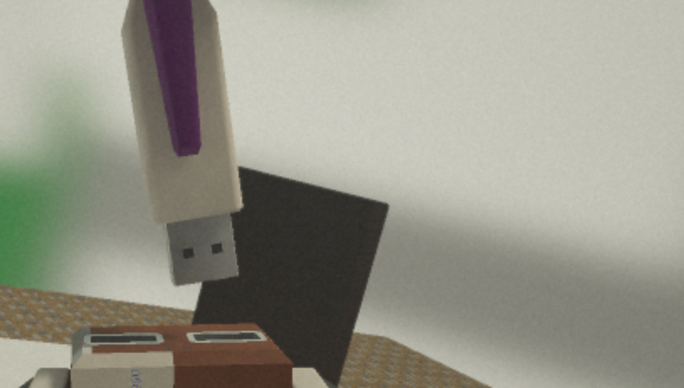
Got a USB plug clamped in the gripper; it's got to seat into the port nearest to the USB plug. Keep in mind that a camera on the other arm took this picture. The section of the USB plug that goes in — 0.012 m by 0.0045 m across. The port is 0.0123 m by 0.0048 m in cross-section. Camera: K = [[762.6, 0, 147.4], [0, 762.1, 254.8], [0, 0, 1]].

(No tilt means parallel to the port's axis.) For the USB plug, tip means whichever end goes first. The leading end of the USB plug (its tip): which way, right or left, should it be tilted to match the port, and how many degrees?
Left, 9°
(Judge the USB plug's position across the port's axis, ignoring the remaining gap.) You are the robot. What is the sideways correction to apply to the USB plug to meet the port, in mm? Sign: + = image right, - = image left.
+4.2 mm
